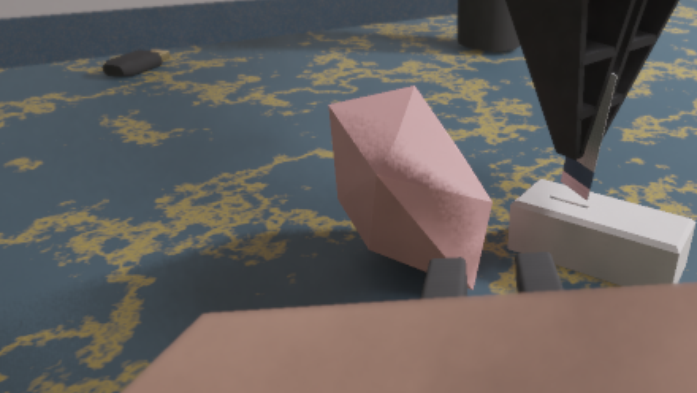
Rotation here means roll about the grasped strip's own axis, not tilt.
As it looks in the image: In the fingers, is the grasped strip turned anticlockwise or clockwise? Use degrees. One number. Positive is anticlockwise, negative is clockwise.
-17

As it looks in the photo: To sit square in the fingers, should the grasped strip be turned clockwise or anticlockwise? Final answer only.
anticlockwise
